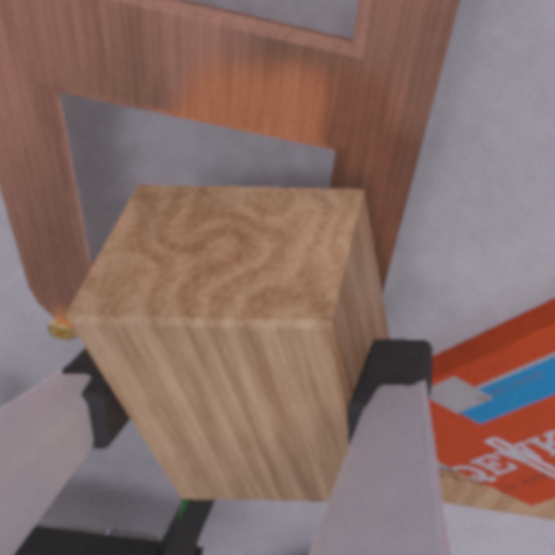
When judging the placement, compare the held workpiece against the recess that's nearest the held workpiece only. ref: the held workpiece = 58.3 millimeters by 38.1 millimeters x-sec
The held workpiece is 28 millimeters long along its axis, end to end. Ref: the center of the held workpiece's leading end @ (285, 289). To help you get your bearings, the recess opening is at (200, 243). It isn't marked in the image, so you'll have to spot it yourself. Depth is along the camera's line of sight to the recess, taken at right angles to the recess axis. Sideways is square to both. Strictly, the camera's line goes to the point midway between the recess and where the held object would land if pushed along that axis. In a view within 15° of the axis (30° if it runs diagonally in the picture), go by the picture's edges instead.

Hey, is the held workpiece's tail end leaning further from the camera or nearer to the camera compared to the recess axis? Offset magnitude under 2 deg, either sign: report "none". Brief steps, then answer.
Leading end at (285, 289)
20 mm back along its center line: (256, 382)
If it were straight, that would be at (256, 385)
The difference has a component of 2.5 px nearer to the camera
At about 2.77 px/mm, that's 2.5 / 2.77 = 0.9 mm
Its tail end leans asin(0.9 / 20) = 3° that way, so its leading end points further from the camera
Answer: Nearer
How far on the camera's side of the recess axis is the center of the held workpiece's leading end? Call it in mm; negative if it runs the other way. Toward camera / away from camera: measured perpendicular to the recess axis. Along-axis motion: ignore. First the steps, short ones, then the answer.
Leading end at (285, 289), recess at (200, 243)
Gap along the axis ≈ 2.6 mm
Pushed straight in, it lands at (288, 278)
Its miss has a component of 10.3 px further from the camera
Scale that way ≈ 2.99 px/mm
Offset = 10.3 / 2.99 = 3.4 mm
Answer: -3.4
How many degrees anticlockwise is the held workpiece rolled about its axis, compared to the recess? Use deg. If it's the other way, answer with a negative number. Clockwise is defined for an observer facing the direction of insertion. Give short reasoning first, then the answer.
Across its leading end, its midline runs from (191, 287) to (378, 292)
Matched to the recess, that would run from (188, 272) to (378, 306)
So it's rolled about 15° anticlockwise
Answer: 15
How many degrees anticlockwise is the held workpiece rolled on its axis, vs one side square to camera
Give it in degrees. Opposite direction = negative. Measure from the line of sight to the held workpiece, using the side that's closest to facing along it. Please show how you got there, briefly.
Across its leading end, its midline runs from (191, 287) to (378, 292)
Square to the camera, that would run from (188, 266) to (376, 311)
So it's rolled about 21° anticlockwise
Answer: 21
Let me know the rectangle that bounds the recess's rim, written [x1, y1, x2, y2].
[54, 94, 334, 348]
